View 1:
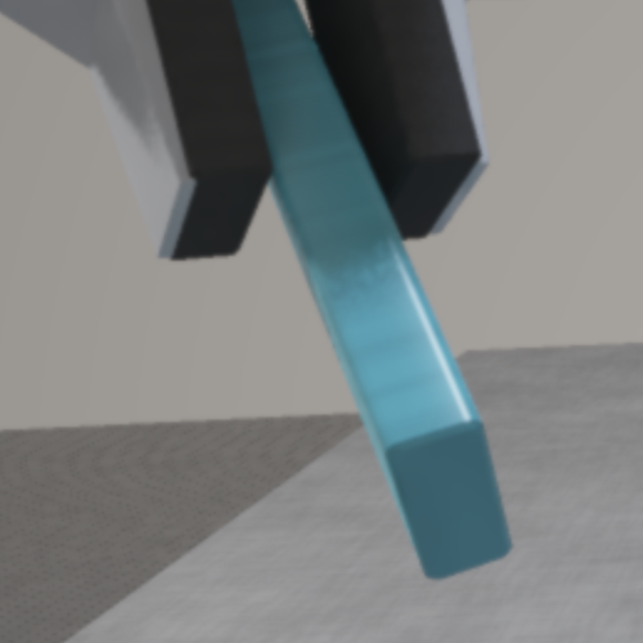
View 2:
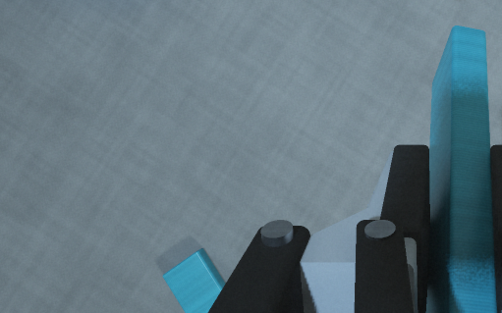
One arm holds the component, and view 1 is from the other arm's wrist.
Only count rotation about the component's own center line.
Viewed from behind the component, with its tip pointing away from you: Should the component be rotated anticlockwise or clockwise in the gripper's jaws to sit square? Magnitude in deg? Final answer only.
15° anticlockwise
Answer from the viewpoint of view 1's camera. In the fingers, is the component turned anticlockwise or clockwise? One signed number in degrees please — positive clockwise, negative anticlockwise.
-15
